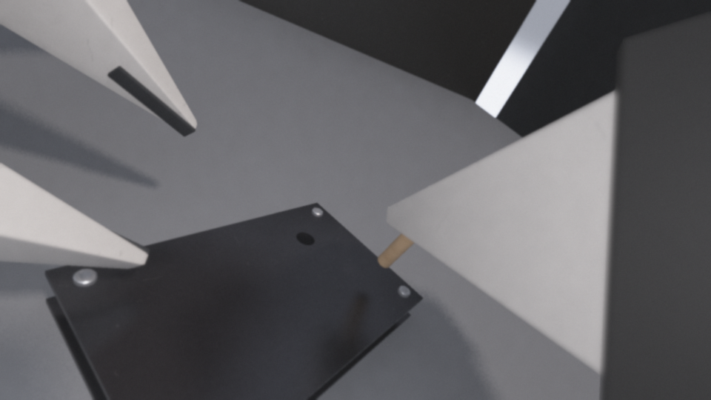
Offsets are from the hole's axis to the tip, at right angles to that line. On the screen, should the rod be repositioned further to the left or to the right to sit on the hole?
It should be repositioned further to the left.
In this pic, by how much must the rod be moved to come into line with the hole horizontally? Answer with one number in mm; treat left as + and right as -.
+27 mm
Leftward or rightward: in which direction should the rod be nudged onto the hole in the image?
Leftward
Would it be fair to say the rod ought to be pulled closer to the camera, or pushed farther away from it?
pushed
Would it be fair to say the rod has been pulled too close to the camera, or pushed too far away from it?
pulled
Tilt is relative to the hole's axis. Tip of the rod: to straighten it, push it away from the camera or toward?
Toward
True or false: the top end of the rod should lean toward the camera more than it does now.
False
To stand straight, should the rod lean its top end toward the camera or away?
away
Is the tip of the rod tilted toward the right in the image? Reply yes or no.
no
